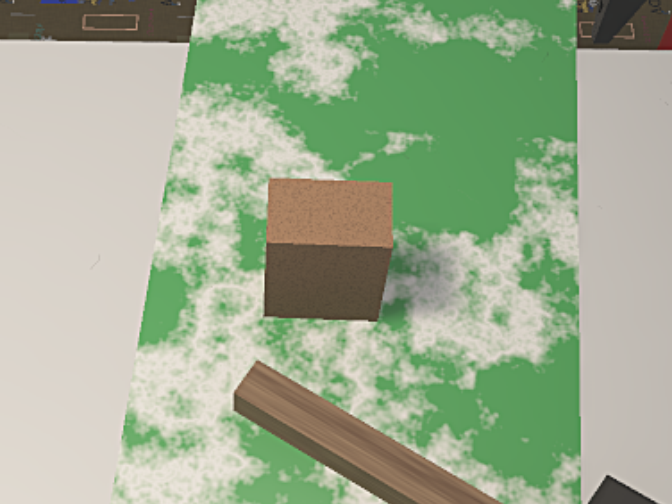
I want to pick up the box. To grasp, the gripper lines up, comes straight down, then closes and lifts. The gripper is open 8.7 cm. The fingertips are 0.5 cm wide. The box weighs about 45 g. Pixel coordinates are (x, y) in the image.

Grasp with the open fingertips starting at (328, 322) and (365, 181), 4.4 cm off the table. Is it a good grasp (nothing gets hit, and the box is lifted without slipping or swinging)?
Yes.
